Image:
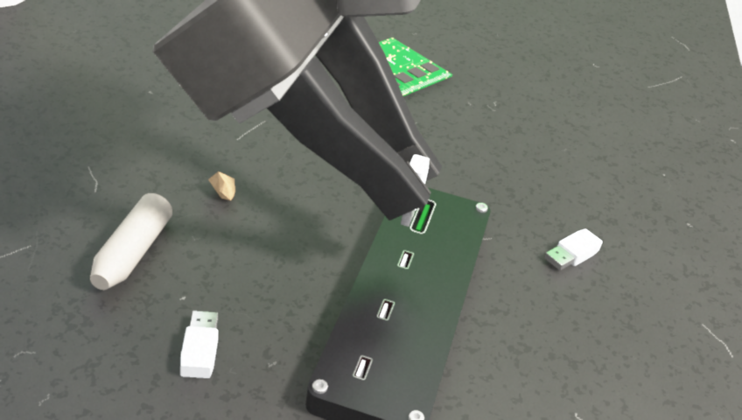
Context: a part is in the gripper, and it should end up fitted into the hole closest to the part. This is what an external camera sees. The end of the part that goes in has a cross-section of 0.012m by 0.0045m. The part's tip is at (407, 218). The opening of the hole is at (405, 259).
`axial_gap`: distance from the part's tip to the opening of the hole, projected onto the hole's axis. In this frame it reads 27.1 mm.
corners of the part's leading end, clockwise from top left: (406, 210), (414, 212), (408, 227), (400, 224)
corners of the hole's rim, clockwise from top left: (404, 250), (413, 253), (407, 268), (398, 265)
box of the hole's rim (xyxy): [398, 250, 413, 268]
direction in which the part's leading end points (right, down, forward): [-0.13, 0.75, 0.65]
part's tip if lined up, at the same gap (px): (414, 220)
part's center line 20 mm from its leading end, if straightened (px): (413, 187)
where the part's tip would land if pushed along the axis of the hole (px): (399, 257)

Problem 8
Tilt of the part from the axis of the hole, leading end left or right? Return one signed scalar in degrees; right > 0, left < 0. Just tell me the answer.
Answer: 0
